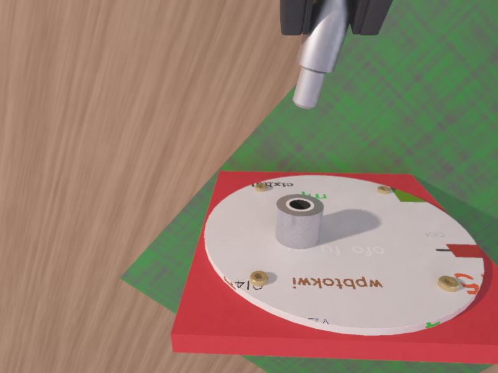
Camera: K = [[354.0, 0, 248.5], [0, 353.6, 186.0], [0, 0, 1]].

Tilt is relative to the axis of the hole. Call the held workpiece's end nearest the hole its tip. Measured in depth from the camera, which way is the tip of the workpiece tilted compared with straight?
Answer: Away from the camera
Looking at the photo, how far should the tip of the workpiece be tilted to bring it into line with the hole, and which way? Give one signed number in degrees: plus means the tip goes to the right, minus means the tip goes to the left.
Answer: 12°
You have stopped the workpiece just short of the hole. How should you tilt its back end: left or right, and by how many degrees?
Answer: Left, 12°
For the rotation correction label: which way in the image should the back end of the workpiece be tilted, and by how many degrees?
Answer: Left, 12°
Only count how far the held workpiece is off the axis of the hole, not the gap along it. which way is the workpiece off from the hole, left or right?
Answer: left
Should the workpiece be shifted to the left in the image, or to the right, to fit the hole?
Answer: It should be shifted to the right.
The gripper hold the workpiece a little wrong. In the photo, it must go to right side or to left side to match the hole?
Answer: Right side
